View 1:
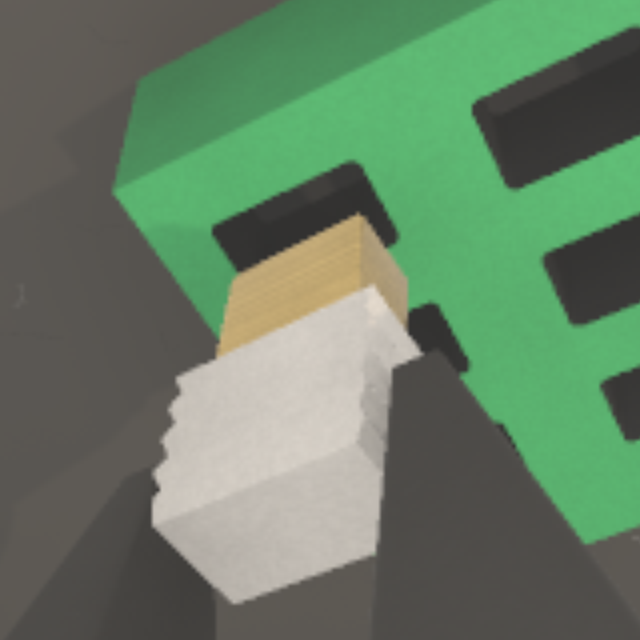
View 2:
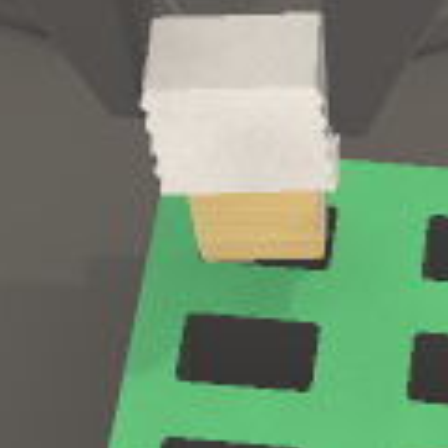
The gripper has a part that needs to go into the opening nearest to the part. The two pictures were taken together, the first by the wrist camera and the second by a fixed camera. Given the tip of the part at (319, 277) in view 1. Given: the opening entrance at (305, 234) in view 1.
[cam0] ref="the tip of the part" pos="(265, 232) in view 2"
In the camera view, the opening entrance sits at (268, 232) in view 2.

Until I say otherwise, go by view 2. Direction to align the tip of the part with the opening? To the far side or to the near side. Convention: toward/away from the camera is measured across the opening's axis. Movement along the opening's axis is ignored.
Far side

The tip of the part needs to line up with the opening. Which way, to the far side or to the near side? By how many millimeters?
3.2 mm to the far side

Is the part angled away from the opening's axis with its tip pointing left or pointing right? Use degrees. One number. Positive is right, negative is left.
+5

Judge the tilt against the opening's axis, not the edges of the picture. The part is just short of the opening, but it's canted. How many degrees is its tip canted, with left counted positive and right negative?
-5°

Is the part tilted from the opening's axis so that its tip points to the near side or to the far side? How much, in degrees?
1° to the near side

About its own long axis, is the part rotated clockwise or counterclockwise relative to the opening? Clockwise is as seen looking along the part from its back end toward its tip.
Counterclockwise

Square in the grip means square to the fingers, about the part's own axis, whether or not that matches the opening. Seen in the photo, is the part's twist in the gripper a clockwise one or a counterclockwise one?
It's a counterclockwise twist.

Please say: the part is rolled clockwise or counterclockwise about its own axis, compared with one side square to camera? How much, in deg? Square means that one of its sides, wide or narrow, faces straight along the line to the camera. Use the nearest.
11° clockwise
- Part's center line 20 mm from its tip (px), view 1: (306, 393)
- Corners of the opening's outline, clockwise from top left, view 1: (207, 228), (356, 156), (403, 240), (258, 304)
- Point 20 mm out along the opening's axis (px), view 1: (304, 339)
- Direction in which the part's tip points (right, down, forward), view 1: [0.07, -0.72, 0.69]
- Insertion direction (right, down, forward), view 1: [0.00, -0.70, 0.72]
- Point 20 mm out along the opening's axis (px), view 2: (264, 146)
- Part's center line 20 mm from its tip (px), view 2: (249, 143)
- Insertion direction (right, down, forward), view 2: [-0.04, 0.62, 0.78]
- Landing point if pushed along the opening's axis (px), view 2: (266, 250)
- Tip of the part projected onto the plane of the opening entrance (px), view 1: (319, 255)
